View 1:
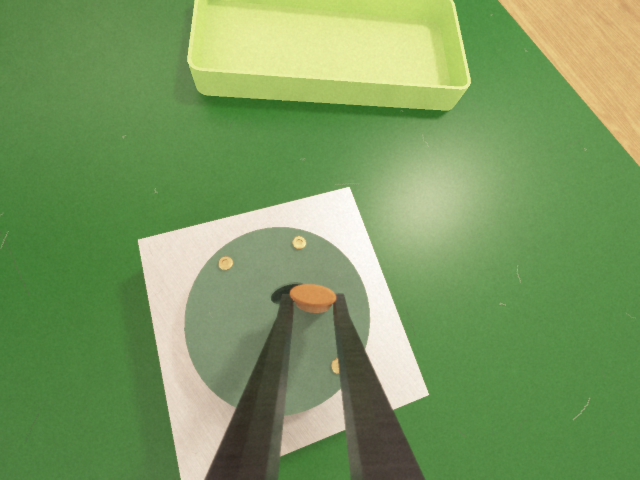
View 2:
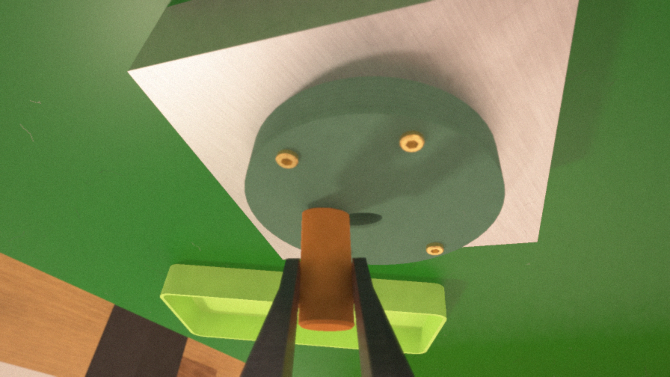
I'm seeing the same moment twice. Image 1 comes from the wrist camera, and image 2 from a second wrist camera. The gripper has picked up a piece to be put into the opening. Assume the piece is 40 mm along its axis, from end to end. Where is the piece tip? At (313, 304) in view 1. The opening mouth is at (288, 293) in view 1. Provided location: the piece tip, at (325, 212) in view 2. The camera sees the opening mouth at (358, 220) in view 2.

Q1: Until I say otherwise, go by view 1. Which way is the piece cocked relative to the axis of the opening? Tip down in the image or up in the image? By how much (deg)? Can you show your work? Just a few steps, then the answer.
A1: Tip at (313, 304)
30 mm back along its center line: (313, 298)
If it were straight, that would be at (320, 295)
The difference has a component of 2.5 px down in the image
At about 2.62 px/mm, that's 2.5 / 2.62 = 1.0 mm
Its rear end leans asin(1.0 / 30) = 2° that way, so its tip points up in the image
Answer: up, 2°
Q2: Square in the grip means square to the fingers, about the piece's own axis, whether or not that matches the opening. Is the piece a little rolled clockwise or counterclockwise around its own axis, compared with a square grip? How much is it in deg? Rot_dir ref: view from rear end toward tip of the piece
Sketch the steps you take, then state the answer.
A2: Across its tip, its midline runs from (298, 302) to (328, 306)
Square in the fingers, that would run from (297, 304) to (328, 304)
So it's rolled about 7° clockwise
Answer: clockwise, 7°
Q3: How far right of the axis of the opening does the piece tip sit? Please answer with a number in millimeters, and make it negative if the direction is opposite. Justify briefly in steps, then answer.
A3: Tip at (313, 304), opening at (288, 293)
Gap along the axis ≈ 0.8 mm
Pushed straight in, it lands at (312, 304)
Its miss has a component of 24.6 px right
Scale that way ≈ 2.09 px/mm
Offset = 24.6 / 2.09 = 11.8 mm
Answer: 11.8
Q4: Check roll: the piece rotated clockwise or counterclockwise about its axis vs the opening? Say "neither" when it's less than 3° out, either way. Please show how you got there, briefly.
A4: Across its tip, its midline runs from (298, 302) to (328, 306)
Matched to the opening, that would run from (298, 309) to (327, 299)
So it's rolled about 25° clockwise
Answer: clockwise
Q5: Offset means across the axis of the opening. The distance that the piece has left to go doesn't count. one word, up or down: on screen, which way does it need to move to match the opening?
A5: up
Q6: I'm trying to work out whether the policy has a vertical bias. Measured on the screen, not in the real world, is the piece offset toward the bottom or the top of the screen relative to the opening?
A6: Bottom
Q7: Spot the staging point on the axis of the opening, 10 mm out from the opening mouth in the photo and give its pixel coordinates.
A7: (289, 290)
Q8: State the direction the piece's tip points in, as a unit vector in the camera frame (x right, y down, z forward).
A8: [-0.02, 0.28, 0.96]
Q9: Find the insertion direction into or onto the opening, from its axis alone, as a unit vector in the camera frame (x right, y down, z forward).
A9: [-0.12, 0.30, 0.95]
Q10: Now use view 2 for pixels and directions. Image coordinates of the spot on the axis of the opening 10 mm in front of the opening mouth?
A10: (357, 245)
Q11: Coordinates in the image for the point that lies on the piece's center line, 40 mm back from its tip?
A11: (326, 326)
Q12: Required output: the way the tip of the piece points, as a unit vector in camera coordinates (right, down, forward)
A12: [-0.02, -0.78, 0.62]
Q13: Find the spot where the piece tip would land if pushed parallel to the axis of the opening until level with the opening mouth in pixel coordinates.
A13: (326, 210)
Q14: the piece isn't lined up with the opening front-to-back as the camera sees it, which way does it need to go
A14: back, away from the camera
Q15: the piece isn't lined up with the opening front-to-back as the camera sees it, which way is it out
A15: forward, toward the camera
